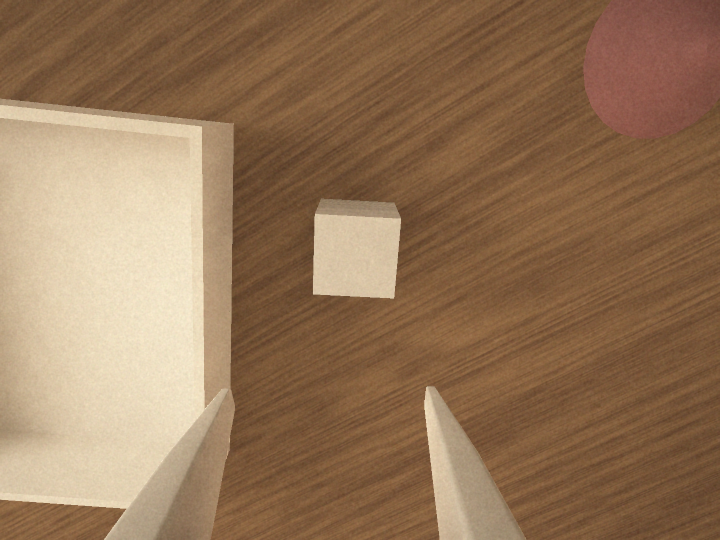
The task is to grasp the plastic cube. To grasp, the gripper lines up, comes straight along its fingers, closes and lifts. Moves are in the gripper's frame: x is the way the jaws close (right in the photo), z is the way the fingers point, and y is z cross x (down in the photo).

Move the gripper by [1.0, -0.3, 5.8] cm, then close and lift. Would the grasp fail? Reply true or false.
true
